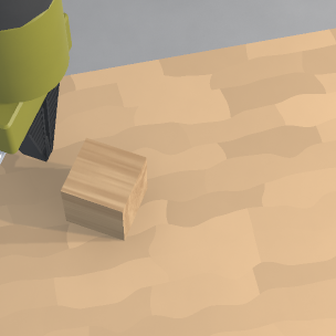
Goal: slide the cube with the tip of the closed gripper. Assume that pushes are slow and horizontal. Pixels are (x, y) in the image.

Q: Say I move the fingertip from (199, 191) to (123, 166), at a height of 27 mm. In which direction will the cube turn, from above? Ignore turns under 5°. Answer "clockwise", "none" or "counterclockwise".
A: counterclockwise
